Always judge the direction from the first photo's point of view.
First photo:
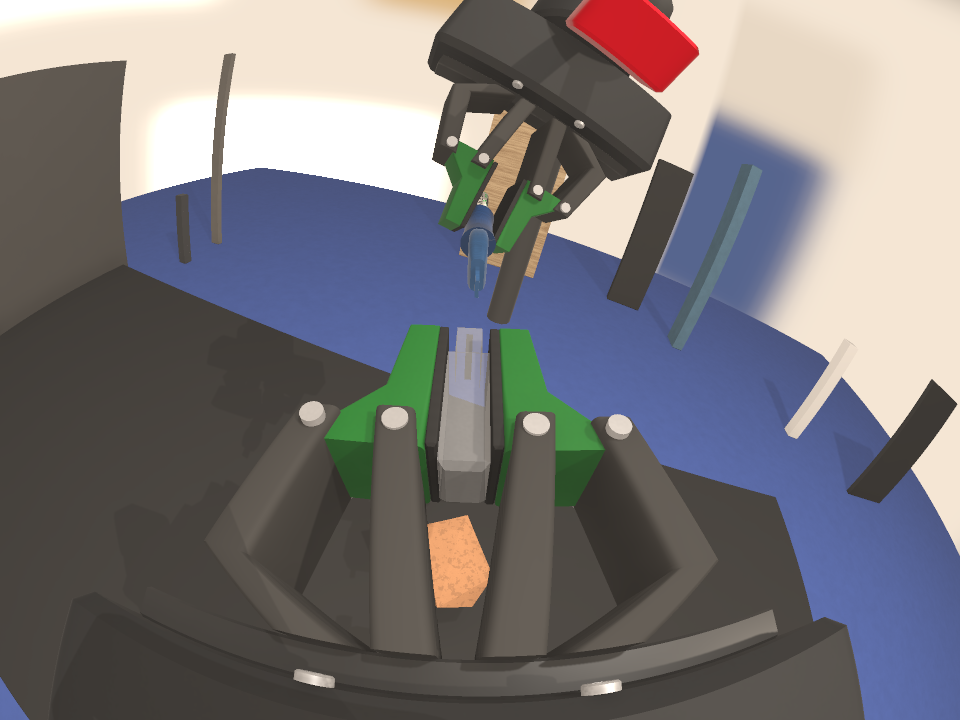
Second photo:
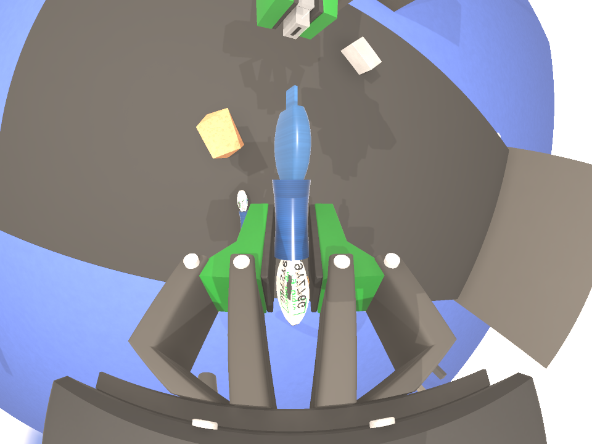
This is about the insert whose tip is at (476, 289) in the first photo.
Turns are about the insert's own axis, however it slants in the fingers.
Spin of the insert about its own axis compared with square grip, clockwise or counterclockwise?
Counterclockwise
